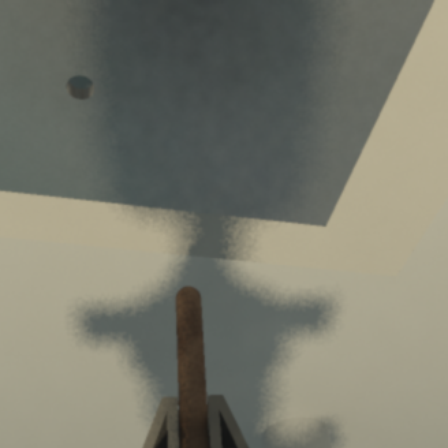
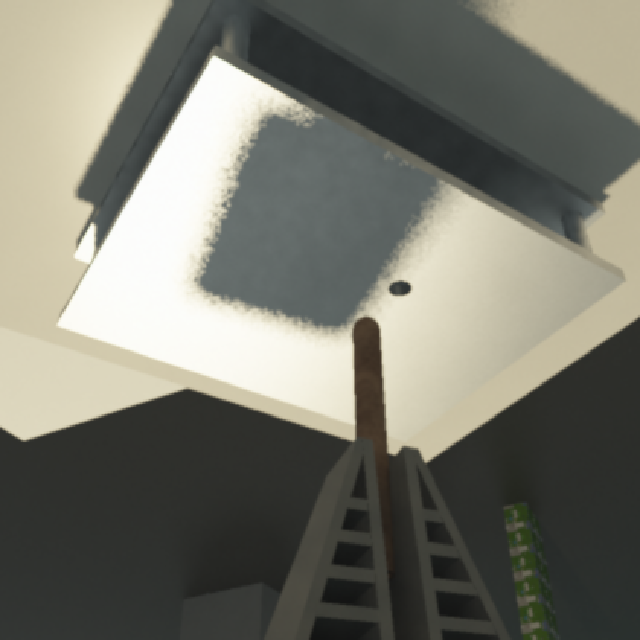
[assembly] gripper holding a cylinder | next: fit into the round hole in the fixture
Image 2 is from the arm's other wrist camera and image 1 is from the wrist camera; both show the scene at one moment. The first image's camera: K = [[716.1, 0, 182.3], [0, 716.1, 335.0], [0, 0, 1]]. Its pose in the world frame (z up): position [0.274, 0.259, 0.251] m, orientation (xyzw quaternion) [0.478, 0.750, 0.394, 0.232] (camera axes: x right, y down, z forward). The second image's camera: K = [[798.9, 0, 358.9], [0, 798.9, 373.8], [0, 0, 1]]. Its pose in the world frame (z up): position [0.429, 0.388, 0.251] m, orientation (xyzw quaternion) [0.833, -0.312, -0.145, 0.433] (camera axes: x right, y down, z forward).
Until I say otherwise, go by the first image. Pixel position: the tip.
(188, 289)
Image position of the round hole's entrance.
(80, 87)
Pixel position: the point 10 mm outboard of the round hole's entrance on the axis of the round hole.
(77, 121)
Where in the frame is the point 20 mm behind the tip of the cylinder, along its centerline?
(191, 380)
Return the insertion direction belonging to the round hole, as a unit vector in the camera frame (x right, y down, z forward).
[-0.03, -0.81, 0.58]
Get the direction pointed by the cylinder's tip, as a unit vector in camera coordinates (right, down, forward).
[-0.03, -0.81, 0.58]
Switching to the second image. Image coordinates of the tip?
(365, 320)
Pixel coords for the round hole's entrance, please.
(400, 288)
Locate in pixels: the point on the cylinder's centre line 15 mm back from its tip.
(369, 394)
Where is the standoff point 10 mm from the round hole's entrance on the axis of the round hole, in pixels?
(402, 324)
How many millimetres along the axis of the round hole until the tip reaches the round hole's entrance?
31.4 mm
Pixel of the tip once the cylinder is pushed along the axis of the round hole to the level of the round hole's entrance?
(360, 191)
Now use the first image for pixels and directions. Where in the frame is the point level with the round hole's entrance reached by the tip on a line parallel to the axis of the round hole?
(183, 174)
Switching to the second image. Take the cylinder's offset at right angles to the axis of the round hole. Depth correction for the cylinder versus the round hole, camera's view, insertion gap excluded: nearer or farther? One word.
farther
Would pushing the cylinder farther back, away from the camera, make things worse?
No
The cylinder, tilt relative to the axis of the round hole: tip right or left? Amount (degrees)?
0.0°
